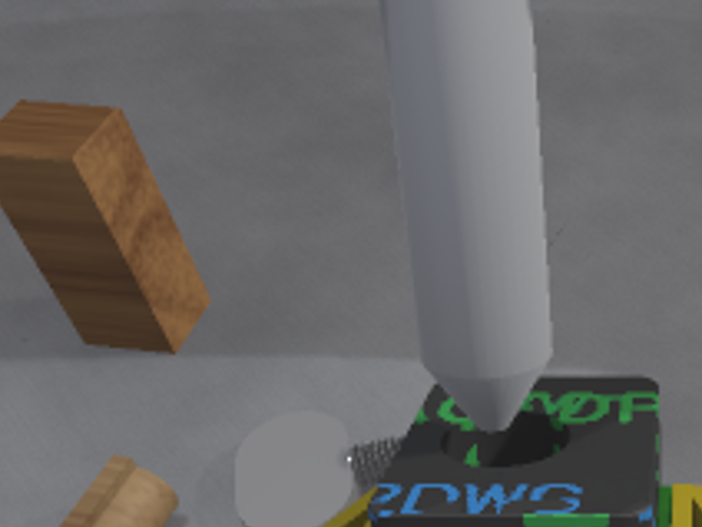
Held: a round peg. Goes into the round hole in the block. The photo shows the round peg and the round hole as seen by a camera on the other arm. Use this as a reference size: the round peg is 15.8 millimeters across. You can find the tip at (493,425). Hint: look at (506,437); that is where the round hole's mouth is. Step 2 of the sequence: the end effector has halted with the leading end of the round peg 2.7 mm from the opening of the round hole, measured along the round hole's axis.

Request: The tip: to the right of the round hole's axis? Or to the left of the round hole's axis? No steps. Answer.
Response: left
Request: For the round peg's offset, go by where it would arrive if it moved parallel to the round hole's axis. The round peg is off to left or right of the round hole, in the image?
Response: Left
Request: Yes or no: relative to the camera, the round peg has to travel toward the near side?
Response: No
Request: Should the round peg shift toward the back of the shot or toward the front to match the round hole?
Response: Toward the back
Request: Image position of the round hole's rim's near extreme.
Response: (508,466)
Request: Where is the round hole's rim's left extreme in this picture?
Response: (440,443)
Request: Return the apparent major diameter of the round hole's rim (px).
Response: 131
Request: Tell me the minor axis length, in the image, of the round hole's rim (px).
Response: 55
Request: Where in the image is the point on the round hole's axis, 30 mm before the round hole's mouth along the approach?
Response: (486,204)
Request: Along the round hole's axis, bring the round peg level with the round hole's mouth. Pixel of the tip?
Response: (495,444)
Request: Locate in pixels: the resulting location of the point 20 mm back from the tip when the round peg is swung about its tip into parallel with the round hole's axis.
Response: (479,270)
